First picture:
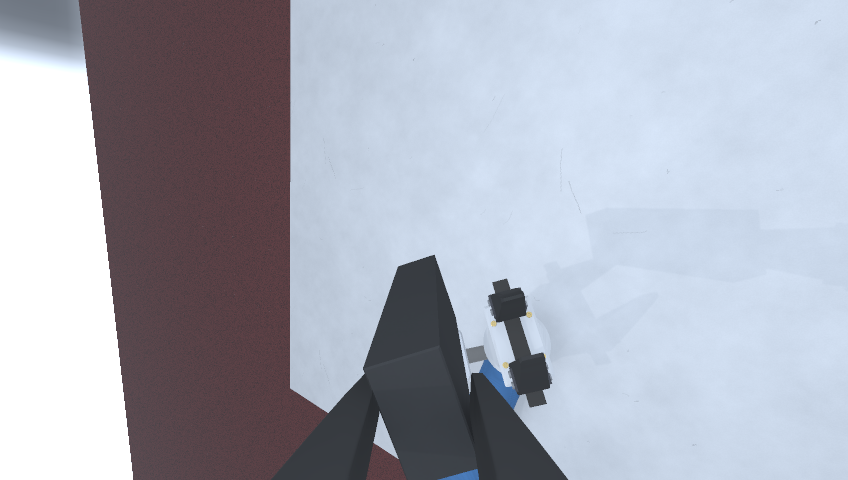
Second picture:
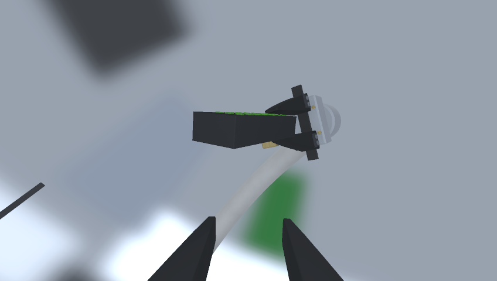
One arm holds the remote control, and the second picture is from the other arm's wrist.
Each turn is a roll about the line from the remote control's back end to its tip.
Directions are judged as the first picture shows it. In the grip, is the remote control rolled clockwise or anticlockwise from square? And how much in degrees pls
20 degrees anticlockwise
